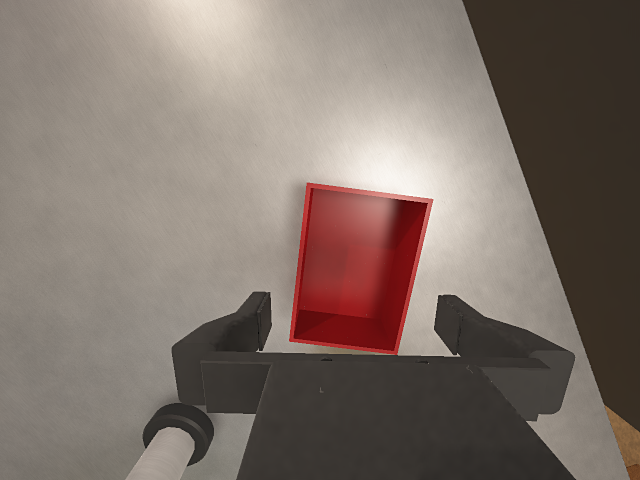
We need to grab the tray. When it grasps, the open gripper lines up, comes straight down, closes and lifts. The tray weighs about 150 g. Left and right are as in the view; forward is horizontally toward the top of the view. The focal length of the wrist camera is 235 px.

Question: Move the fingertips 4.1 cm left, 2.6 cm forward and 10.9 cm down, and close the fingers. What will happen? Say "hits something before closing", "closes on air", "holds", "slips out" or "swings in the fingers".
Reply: holds

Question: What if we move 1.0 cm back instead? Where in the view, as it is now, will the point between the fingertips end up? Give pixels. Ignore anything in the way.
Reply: (352, 325)

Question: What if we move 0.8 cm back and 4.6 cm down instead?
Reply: (345, 290)

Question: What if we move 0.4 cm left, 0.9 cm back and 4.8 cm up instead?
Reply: (356, 390)

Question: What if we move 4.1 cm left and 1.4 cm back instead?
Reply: (286, 329)

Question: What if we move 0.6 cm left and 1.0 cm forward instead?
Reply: (342, 294)

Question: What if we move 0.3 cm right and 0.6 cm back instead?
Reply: (357, 319)

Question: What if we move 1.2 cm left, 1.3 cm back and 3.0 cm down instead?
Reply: (330, 305)

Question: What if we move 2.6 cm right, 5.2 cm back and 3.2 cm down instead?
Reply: (378, 350)
